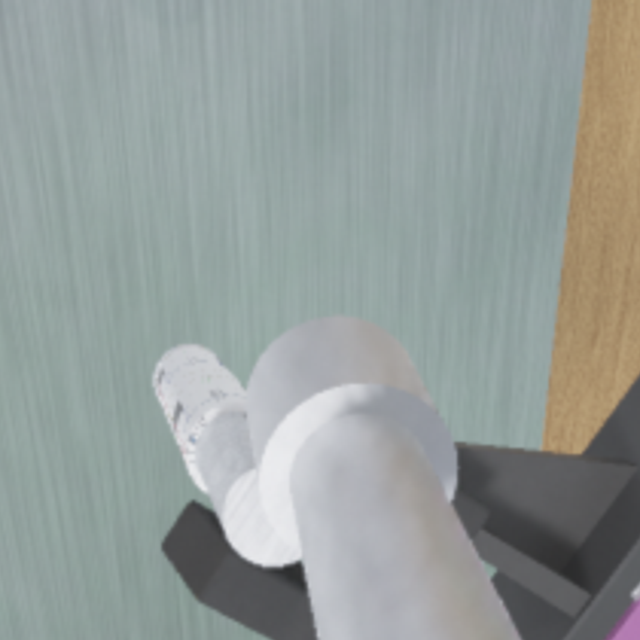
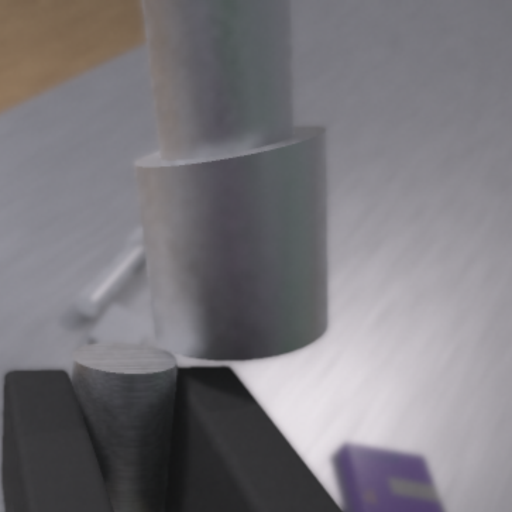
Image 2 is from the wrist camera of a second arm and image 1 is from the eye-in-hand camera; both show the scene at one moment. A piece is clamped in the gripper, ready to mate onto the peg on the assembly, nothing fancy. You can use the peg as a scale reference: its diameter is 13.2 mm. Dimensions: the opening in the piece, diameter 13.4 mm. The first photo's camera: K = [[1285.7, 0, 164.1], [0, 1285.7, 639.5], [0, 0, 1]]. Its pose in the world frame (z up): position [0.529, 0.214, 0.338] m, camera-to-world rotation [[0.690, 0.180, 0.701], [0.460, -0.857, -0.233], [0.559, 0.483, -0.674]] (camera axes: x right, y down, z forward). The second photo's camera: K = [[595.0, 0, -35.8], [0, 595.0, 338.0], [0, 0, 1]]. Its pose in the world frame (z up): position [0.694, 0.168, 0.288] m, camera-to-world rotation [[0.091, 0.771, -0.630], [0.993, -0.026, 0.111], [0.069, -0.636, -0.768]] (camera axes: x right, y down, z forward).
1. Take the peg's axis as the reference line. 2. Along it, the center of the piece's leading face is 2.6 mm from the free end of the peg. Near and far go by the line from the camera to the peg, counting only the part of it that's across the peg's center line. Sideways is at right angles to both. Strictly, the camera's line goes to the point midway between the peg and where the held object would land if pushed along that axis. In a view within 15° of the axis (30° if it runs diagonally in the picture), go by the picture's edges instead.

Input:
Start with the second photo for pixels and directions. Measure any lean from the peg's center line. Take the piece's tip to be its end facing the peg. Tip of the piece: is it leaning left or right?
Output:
Right.

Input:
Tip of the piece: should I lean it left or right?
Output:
Left.

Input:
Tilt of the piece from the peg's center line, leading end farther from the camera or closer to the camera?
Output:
farther

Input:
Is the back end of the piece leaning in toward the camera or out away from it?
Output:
toward

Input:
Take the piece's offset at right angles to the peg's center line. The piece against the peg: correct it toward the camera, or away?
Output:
toward the camera

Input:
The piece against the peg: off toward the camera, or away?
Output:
away

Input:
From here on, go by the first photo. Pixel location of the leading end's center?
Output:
(331, 400)

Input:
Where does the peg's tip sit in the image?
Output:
(275, 515)

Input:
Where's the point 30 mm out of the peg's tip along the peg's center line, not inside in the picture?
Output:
(316, 579)

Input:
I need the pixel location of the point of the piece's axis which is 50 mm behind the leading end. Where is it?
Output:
(399, 600)

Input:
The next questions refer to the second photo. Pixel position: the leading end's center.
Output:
(236, 328)

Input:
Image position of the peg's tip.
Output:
(123, 356)

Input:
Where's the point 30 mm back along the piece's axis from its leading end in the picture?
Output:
(220, 87)

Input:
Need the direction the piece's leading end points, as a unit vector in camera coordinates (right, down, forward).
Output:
[0.22, 0.91, 0.34]

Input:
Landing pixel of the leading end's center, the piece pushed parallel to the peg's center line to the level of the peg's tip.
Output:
(234, 347)

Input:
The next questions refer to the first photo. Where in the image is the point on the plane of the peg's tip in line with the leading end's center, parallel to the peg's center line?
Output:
(327, 397)
